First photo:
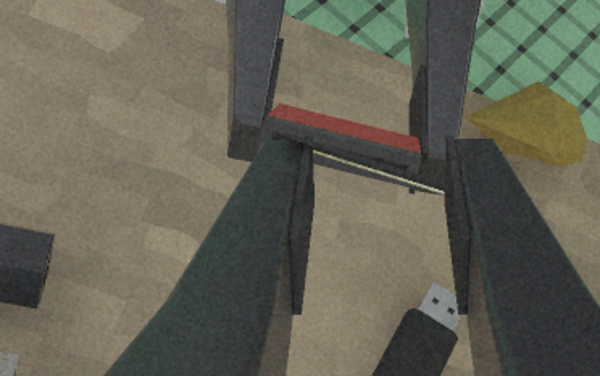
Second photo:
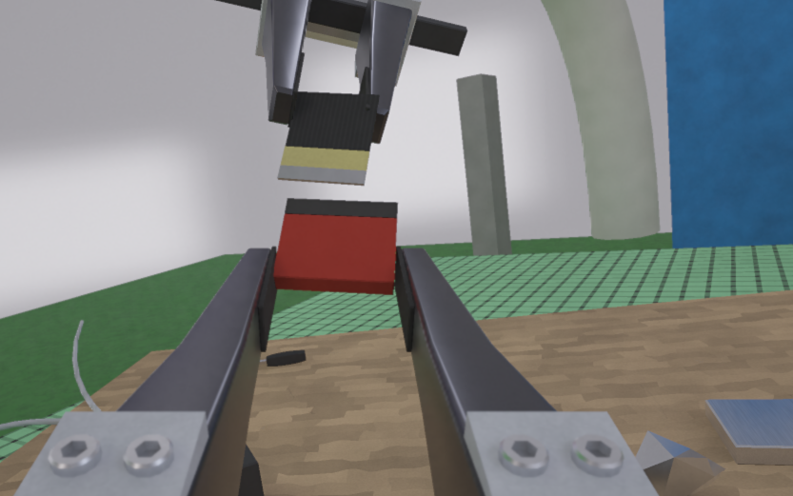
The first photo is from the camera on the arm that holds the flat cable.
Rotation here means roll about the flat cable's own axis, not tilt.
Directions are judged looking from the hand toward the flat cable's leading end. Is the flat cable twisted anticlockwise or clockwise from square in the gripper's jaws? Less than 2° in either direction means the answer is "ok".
clockwise

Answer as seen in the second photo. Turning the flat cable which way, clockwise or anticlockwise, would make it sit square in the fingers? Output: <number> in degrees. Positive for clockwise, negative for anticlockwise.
18
